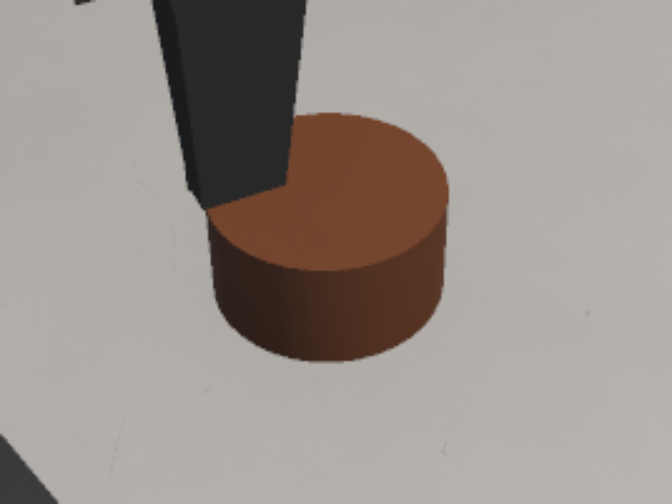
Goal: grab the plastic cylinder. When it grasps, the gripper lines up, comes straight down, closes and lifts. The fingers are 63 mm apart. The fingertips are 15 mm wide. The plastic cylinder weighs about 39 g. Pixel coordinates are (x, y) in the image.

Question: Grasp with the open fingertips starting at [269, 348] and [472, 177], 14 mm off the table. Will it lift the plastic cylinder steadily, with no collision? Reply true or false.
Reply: true
